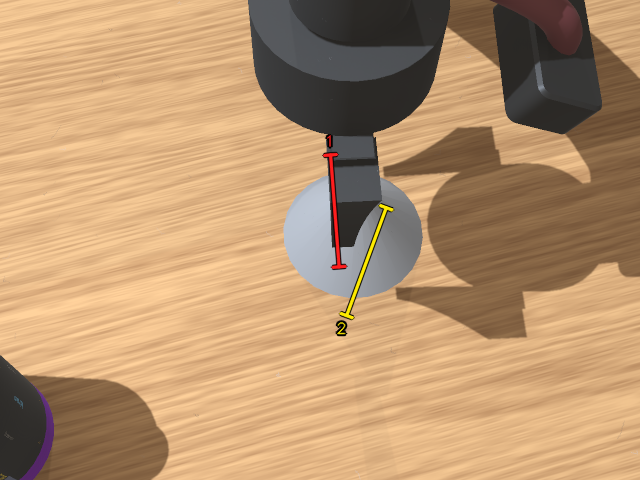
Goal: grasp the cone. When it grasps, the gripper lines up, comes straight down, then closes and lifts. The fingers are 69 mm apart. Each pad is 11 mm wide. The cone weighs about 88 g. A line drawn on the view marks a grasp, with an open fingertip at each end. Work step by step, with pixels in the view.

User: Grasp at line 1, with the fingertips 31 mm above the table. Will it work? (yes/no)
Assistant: Open fingertips: (330, 154) and (339, 266)
Way in: clear.
The fingers overlap it by 16 mm from their tips.
They meet a corner or a slope.
That's too steep for friction to hold.
Answer: no
